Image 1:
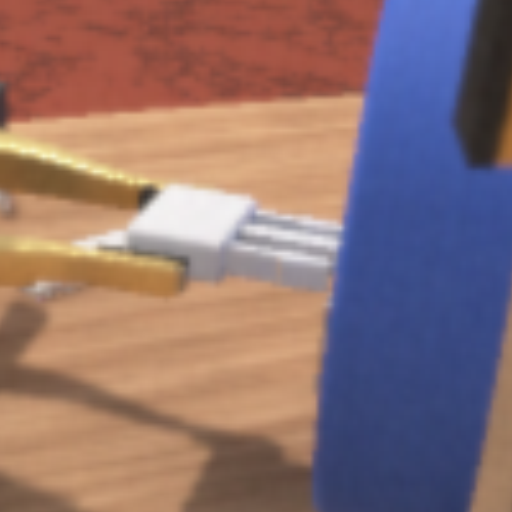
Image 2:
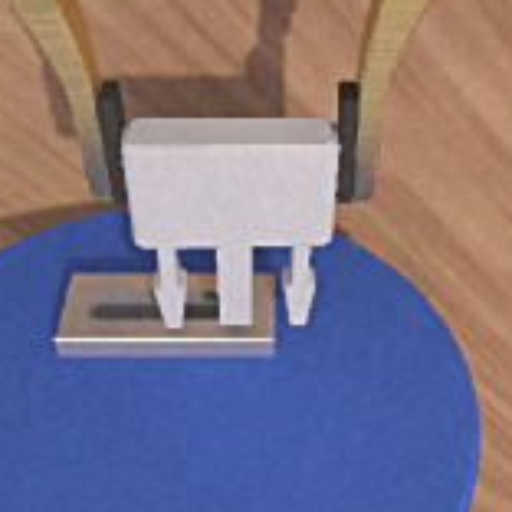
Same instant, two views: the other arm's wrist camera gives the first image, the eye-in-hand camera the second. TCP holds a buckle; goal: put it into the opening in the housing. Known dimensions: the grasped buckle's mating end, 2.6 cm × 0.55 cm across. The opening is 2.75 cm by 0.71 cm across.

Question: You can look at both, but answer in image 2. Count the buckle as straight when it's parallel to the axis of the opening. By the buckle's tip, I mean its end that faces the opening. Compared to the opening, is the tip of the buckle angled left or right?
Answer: Left.
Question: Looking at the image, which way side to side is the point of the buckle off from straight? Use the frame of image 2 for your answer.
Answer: Left
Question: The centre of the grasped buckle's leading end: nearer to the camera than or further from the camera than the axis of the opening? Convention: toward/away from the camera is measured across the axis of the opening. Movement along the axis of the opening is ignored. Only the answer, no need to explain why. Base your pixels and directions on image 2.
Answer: nearer
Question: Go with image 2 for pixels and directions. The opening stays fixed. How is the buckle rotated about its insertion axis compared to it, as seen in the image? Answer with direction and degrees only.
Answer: counterclockwise 3 degrees
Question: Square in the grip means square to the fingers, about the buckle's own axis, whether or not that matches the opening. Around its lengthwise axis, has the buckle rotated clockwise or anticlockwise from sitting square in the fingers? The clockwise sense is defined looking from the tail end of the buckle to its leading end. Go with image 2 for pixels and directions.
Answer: anticlockwise
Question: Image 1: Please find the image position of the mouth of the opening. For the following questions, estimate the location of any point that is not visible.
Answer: (335, 307)
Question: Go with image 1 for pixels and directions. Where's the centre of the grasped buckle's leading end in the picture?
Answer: (338, 258)
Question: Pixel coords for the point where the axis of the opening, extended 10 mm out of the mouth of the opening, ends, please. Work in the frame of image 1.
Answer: (280, 298)
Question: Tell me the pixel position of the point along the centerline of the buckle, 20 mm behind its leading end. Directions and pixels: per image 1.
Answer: (232, 239)
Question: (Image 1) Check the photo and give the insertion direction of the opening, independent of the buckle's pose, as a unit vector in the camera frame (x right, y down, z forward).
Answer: [0.94, 0.18, -0.27]
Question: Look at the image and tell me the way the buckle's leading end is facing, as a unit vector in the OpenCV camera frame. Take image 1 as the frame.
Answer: [0.93, 0.20, -0.30]
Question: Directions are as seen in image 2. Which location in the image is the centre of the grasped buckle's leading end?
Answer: (235, 314)
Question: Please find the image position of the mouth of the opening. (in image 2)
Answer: (168, 304)
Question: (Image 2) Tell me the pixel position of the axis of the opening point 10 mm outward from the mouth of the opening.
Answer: (162, 262)
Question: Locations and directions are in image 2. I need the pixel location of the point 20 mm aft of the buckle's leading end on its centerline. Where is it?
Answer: (233, 223)
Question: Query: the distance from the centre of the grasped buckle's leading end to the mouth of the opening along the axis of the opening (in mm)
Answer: 2
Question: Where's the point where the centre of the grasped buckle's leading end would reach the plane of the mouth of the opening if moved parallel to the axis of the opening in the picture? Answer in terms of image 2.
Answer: (236, 322)
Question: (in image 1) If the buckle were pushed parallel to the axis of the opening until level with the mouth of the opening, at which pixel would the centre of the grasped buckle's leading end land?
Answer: (348, 260)
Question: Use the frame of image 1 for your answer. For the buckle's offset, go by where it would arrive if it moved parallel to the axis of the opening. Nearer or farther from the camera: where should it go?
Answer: nearer
